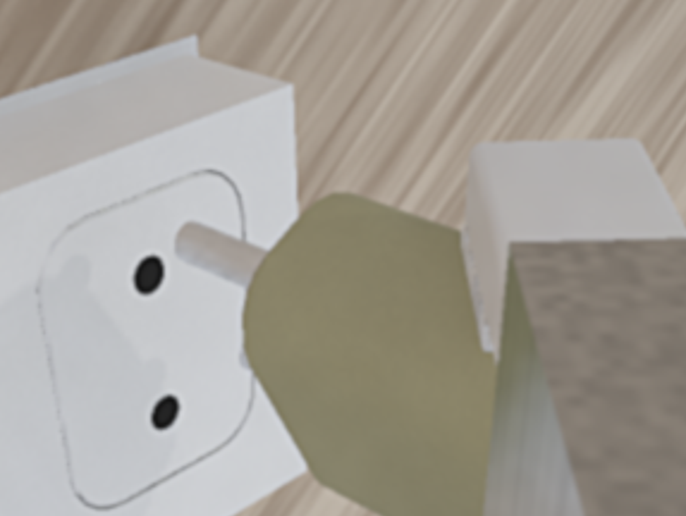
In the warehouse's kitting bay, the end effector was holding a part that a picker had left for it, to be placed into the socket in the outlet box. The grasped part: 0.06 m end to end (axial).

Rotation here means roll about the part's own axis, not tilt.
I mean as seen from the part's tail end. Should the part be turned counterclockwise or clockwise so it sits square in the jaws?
Clockwise

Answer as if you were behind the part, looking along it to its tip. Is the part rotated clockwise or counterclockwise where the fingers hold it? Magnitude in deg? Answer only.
Counterclockwise, 27°

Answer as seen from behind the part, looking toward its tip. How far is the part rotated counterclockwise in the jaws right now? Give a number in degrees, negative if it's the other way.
+27

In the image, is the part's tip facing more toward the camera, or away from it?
Away
